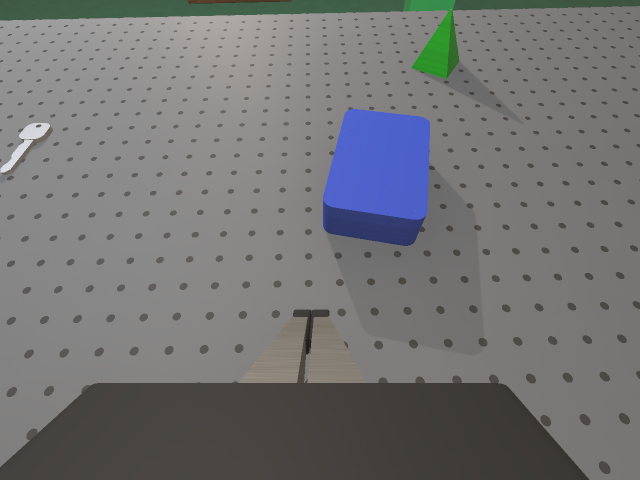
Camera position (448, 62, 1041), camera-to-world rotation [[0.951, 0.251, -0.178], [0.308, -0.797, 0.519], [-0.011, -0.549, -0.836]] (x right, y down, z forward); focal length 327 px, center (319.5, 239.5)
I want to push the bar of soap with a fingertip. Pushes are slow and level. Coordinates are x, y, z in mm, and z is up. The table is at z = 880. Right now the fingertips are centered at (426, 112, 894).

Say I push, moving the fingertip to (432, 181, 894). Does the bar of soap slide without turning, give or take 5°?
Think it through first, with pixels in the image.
The push goes from (311, 316) to (359, 209).
In the image, it goes mostly up.
The center of mass is at (378, 172).
The push's line passes through the center of mass.
Pushing up, through the center of mass, slides it with almost no turn.
Answer: Yes.
